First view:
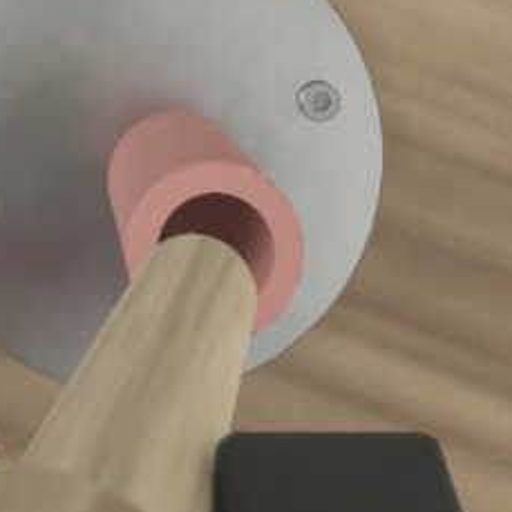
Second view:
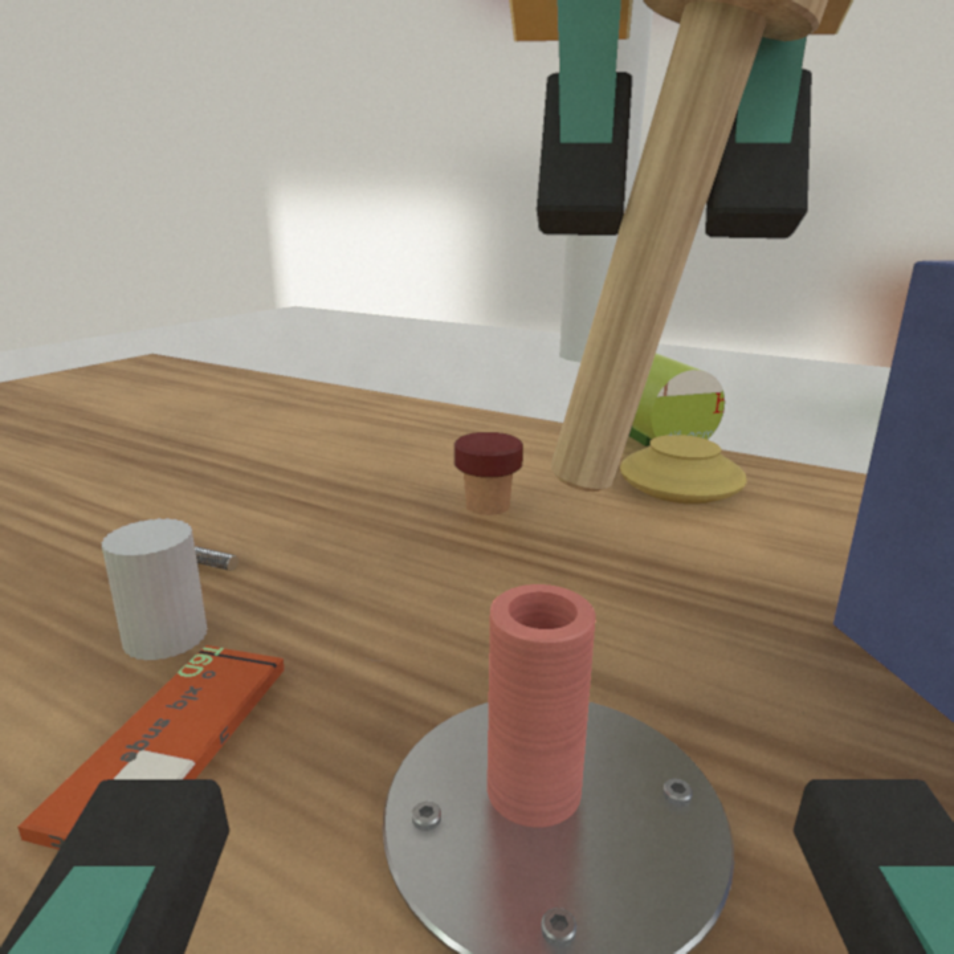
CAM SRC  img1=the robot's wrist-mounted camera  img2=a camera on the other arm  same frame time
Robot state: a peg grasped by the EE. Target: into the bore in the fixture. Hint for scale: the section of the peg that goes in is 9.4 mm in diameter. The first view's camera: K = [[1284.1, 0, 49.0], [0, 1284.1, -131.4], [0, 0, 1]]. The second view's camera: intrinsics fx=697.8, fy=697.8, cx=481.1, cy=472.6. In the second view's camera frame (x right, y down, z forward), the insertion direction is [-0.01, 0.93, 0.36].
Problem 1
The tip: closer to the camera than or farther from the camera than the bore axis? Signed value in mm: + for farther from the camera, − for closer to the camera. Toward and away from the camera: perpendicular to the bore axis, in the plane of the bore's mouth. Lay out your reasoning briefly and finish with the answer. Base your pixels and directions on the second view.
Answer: The second view: tip at (579, 480), bore at (542, 609)
The first view: tip at (196, 292), bore at (215, 252)
Let g be the gap along the axis, d the offset away from the second view's camera, and s the offset to the right in the second view
s ≈ 4.5 mm
In the second view it looks 19.2 mm out along the axis: 0.85 g + 0.53 d - 0.01 s = 19.2
In the first view it looks 1.9 mm out along the axis: 0.26 g + 0.86 d - 0.43 s = 1.9
Solving: g = 24.5 mm, d = -2.9 mm
Answer: -2.9
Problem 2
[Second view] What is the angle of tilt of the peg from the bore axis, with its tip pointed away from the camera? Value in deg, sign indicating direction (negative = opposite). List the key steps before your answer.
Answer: If it were straight, the peg would be seen about 69° from end-on
It's seen about 69° from end-on
Its back end leans 69 - 69 = 0°
Answer: 0
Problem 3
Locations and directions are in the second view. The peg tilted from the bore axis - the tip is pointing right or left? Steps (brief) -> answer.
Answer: Tip at (579, 480)
50 mm back along its center line: (694, 111)
If it were straight, that would be at (604, 101)
The difference has a component of 91.4 px right
At about 8.38 px/mm, that's 91.4 / 8.38 = 10.9 mm
Its back end leans asin(10.9 / 50) = 13° that way, so its tip points left
Answer: left
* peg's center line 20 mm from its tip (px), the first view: (163, 375)
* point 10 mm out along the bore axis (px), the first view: (230, 279)
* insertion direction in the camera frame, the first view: [0.00, 0.06, 1.00]
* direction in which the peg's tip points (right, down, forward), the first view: [0.22, 0.06, 0.97]
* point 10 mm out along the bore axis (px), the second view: (545, 556)
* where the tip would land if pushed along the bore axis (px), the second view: (570, 621)
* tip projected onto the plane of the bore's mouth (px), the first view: (168, 223)
